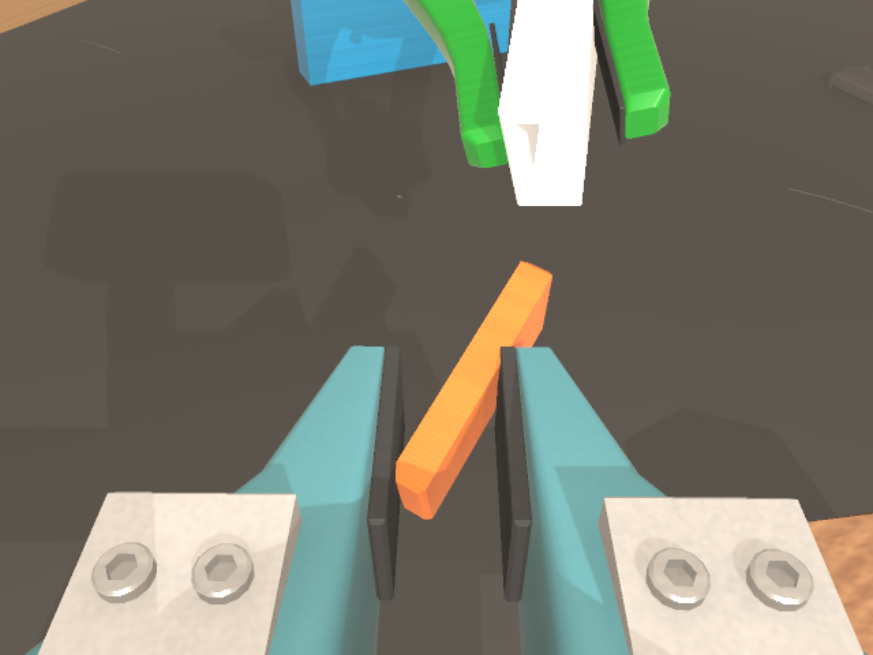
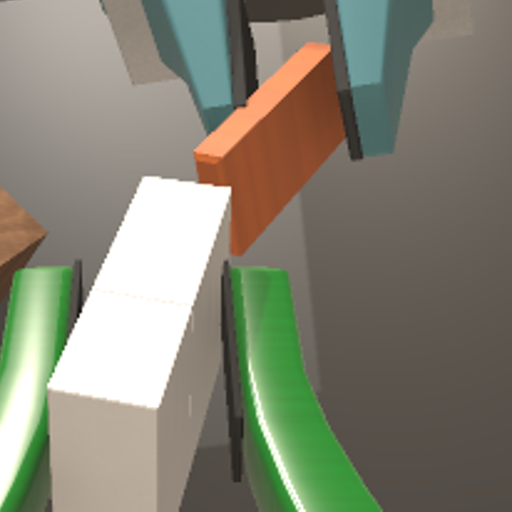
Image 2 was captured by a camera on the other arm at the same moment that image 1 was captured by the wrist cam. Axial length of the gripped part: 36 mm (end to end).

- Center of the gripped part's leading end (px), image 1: (534, 292)
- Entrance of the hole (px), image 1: (542, 163)
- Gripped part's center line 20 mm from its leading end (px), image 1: (469, 402)
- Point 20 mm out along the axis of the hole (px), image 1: (526, 275)
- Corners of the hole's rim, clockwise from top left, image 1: (515, 124), (558, 123), (566, 198), (529, 198)
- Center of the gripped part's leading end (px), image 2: (214, 207)
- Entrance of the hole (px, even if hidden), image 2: (187, 256)
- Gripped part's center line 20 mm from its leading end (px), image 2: (283, 135)
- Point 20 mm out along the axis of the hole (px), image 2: (218, 169)
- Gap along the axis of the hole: 0.0195 m
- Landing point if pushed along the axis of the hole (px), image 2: (183, 296)
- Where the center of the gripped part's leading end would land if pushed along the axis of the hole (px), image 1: (548, 188)
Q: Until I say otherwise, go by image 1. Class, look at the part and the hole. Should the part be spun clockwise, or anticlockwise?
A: anticlockwise
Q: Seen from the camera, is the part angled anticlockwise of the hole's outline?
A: No
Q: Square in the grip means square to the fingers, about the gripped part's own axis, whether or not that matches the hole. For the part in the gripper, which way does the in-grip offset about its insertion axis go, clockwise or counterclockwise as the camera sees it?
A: counterclockwise
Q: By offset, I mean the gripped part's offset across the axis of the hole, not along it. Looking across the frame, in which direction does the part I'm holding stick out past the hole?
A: To the right.
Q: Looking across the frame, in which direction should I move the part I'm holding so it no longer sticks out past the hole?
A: To the left.
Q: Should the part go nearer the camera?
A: Yes
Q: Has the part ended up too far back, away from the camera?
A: Yes
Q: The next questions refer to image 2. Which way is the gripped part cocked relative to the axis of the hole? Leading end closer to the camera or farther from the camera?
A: Farther
